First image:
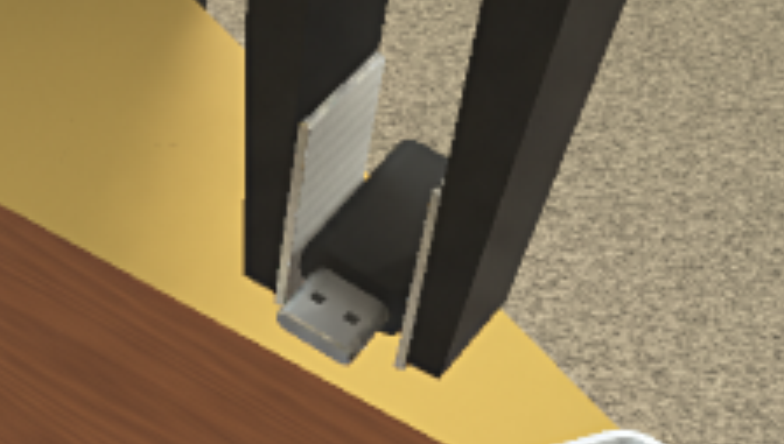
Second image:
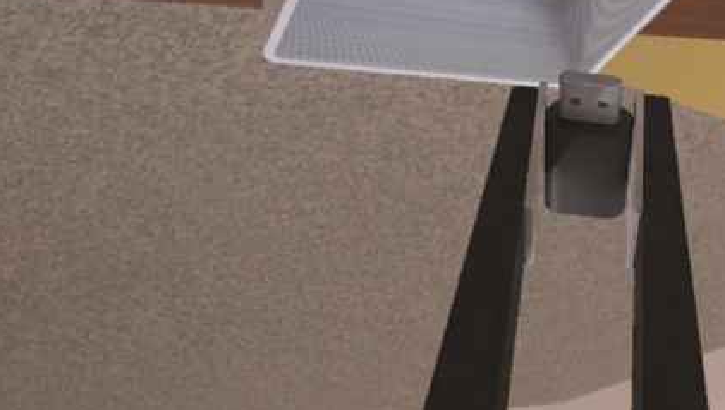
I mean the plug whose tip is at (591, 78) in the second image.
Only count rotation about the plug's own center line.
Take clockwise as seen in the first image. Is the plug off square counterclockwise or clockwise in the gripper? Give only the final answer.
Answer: Clockwise
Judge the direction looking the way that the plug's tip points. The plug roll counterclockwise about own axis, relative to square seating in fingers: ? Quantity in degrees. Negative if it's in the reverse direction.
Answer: 6.0
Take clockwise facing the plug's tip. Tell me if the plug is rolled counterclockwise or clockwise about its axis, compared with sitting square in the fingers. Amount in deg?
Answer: 6.0 degrees clockwise
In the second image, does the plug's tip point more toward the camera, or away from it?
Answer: Toward
